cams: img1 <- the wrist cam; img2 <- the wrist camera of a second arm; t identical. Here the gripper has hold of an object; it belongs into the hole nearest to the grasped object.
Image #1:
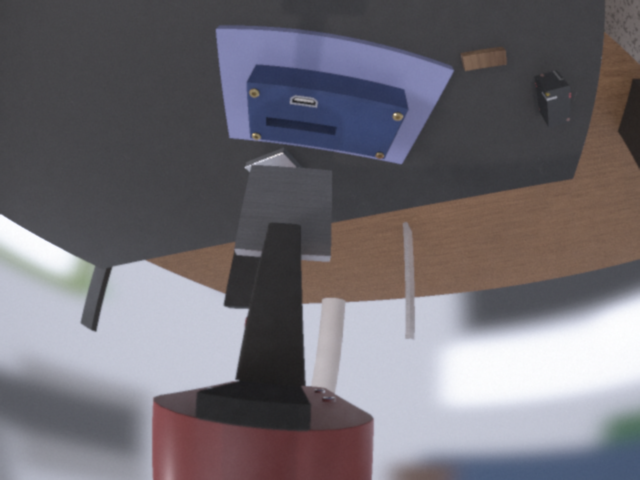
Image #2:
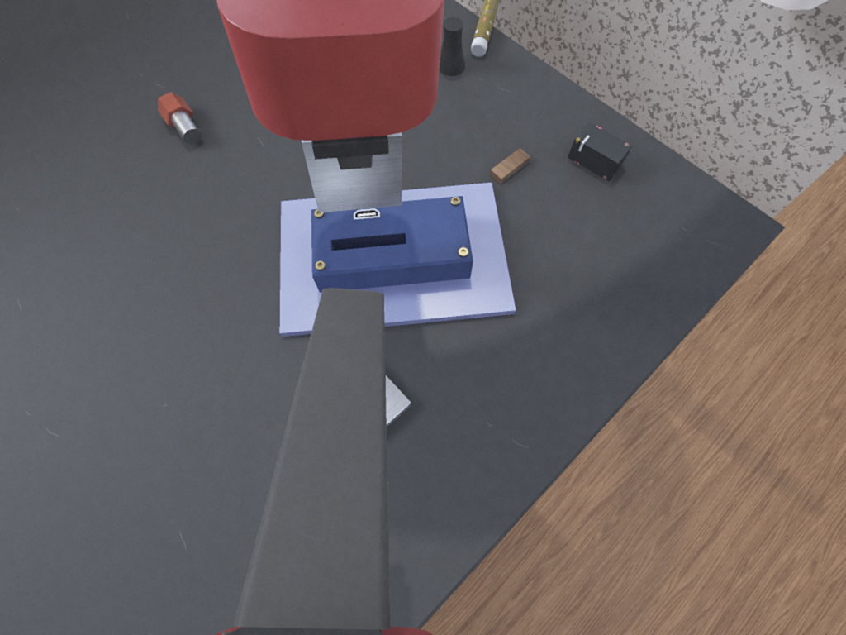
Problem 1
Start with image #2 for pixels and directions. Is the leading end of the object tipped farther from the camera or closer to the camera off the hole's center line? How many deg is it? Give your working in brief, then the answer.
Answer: Leading end at (360, 204)
20 mm back along its center line: (357, 179)
If it were straight, that would be at (355, 180)
The difference has a component of 0.8 px farther from the camera
At about 1.61 px/mm, that's 0.8 / 1.61 = 0.5 mm
Its back end leans asin(0.5 / 20) = 1° that way, so its leading end points closer to the camera
So: closer, 1°
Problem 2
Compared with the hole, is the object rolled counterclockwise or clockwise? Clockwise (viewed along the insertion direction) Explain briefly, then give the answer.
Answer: Across its leading end, its midline runs from (318, 207) to (401, 200)
Matched to the hole, that would run from (318, 206) to (401, 201)
So it's rolled about 2° counterclockwise
So: counterclockwise
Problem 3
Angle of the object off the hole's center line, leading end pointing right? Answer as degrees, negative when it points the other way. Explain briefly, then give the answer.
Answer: Leading end at (360, 204)
20 mm back along its center line: (357, 179)
If it were straight, that would be at (355, 180)
The difference has a component of 2.2 px right
At about 1.99 px/mm, that's 2.2 / 1.99 = 1.1 mm
Its back end leans asin(1.1 / 20) = 3° that way, so its leading end points left
So: -3
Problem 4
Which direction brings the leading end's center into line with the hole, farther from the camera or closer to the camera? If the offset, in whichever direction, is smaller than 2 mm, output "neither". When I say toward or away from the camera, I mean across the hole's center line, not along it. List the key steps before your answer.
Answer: Image #2: leading end at (360, 204), hole at (368, 241)
Image #1: leading end at (291, 170), hole at (300, 125)
Let g be the gap along the axis, d the offset away from image #2's camera, and s the offset to the right in image #2
s ≈ -0.2 mm
In image #2 it looks 20.5 mm out along the axis: 0.53 g + 0.85 d = 20.5
In image #1 it looks 25.6 mm out along the axis: 0.68 g - 0.72 d - 0.14 s = 25.6
Solving: g = 38.0 mm, d = 0.4 mm
So: neither
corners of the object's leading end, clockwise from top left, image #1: (251, 164), (332, 170), (330, 177), (252, 172)
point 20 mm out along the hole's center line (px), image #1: (296, 147)
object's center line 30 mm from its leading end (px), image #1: (286, 216)
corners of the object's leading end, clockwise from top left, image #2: (318, 202), (400, 195), (401, 205), (318, 212)
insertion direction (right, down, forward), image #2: [0.01, 0.39, 0.92]
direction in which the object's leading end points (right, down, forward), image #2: [-0.04, 0.42, 0.91]
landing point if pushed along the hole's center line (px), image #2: (368, 241)
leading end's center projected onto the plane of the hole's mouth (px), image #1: (300, 125)
